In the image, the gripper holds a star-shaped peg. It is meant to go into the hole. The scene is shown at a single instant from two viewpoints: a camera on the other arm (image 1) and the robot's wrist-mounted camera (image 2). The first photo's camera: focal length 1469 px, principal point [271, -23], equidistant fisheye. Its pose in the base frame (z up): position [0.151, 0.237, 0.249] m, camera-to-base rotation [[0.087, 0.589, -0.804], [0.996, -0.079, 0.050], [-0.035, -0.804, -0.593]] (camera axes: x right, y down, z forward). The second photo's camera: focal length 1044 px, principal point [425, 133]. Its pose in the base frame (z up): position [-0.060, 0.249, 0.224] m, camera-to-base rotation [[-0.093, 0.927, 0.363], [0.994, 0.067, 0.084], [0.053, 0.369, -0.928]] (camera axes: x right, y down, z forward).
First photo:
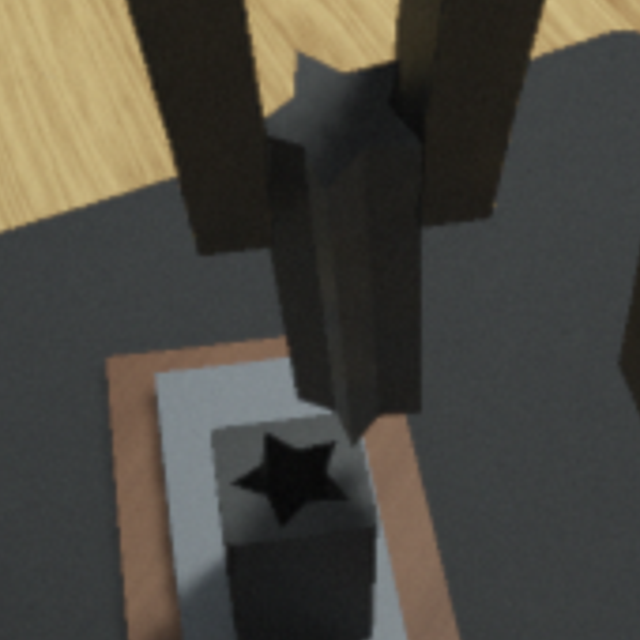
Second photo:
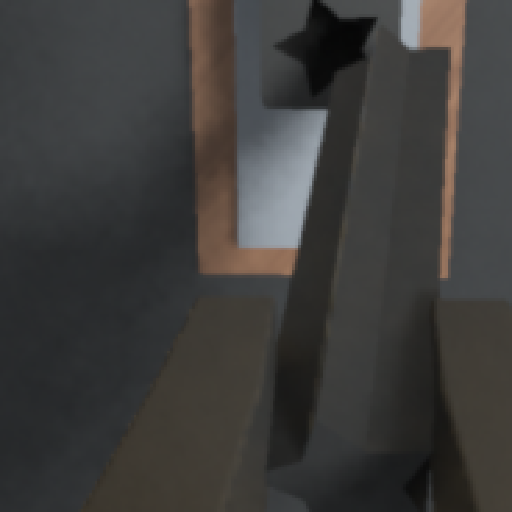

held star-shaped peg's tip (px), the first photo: [361, 388]
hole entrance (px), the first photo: [292, 476]
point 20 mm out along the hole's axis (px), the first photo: [289, 410]
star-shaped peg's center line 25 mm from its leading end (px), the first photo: [356, 325]
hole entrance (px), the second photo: [330, 47]
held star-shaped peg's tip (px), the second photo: [398, 76]
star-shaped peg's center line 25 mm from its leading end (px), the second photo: [387, 160]
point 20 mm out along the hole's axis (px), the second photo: [326, 80]
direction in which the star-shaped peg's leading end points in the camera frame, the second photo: [0.04, -0.58, 0.82]
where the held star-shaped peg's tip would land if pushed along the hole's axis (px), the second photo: [395, 41]
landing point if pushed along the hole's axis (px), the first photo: [360, 459]
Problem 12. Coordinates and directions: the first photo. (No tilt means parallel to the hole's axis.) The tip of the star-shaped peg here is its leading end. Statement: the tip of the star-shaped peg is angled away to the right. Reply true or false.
true
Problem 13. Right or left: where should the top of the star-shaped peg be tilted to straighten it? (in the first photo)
right
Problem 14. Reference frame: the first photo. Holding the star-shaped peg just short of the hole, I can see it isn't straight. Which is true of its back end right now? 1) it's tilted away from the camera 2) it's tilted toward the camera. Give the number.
2
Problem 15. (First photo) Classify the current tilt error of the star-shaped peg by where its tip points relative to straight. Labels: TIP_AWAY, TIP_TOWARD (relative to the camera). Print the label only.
TIP_AWAY
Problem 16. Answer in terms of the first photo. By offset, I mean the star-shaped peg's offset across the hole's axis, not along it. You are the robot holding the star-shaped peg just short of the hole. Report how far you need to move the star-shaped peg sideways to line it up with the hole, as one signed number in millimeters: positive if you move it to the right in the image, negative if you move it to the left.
-12.2 mm
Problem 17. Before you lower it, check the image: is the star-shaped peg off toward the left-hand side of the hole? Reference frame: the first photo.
No
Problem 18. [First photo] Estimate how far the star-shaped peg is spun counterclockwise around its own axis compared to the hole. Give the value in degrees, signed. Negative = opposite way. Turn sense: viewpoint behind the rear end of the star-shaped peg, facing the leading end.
0
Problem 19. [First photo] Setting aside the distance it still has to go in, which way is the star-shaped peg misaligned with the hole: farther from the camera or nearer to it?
Farther
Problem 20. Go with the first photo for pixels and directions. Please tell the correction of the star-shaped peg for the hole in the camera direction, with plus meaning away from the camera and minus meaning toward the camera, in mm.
-3.5 mm
